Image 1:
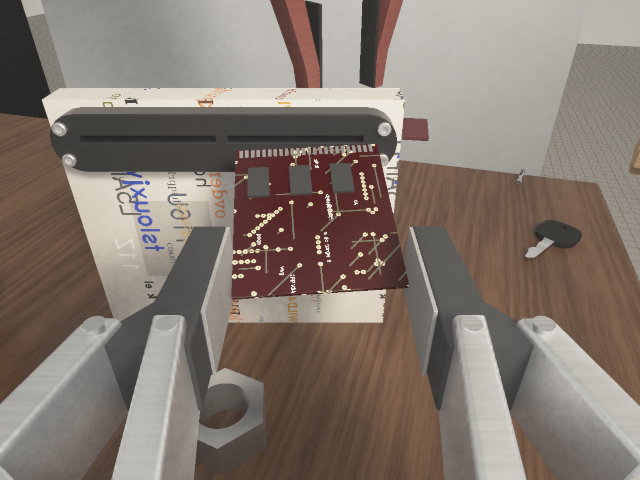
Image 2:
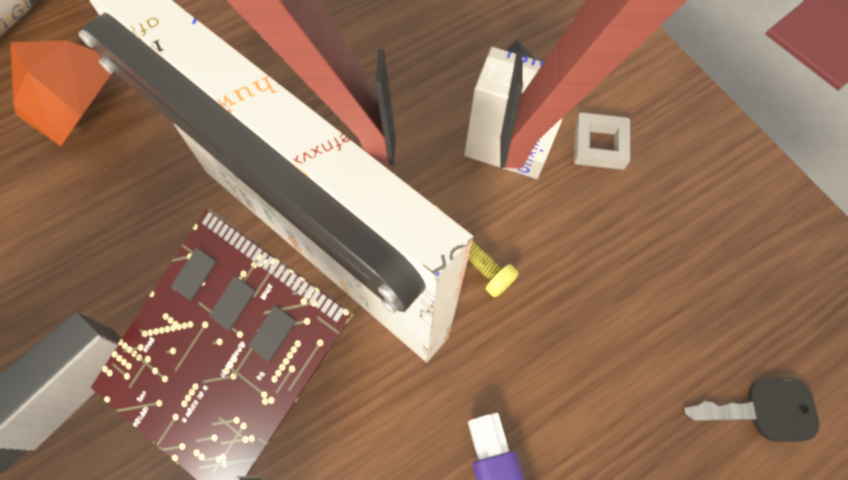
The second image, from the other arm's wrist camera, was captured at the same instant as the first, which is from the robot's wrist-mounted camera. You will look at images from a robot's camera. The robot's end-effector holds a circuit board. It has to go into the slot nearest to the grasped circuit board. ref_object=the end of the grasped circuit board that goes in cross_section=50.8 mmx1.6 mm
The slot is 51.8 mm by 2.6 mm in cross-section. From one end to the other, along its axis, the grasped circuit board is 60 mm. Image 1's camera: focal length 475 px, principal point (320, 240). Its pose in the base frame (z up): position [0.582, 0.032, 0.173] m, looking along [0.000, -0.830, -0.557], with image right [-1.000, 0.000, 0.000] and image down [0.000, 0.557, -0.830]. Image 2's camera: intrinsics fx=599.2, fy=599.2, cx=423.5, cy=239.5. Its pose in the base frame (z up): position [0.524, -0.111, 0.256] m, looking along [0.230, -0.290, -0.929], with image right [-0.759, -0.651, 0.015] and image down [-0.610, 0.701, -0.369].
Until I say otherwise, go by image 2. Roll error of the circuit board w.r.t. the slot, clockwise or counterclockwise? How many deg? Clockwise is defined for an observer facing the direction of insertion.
0°
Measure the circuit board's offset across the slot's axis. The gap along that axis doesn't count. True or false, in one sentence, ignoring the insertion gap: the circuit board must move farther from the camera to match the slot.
True, it must move farther from the camera.
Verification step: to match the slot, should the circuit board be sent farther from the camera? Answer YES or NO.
YES
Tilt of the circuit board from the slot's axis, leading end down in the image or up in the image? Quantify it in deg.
12° up
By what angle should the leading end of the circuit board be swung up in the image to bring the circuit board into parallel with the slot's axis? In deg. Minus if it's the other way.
-12
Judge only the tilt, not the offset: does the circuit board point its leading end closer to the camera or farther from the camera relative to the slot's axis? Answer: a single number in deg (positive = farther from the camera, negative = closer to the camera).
-17
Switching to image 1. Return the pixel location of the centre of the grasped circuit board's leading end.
(307, 148)
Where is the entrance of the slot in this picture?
(295, 139)
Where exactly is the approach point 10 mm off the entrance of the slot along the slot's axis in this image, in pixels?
(294, 149)
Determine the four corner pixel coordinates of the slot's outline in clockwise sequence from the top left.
(227, 136), (363, 136), (362, 142), (228, 142)
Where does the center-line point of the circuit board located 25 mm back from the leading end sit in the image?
(312, 201)
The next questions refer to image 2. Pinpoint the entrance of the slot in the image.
(298, 218)
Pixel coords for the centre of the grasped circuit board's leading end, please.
(277, 259)
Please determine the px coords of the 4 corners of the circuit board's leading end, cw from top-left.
(207, 209), (211, 210), (352, 312), (350, 312)
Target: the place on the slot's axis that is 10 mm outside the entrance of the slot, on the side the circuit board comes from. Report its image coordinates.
(272, 244)
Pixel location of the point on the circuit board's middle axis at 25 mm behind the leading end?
(226, 337)
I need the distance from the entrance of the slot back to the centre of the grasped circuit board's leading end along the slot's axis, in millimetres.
12
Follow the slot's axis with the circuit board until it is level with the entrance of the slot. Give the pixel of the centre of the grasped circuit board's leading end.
(310, 227)
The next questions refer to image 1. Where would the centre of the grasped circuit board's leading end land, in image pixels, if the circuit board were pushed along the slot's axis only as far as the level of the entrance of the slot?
(307, 135)
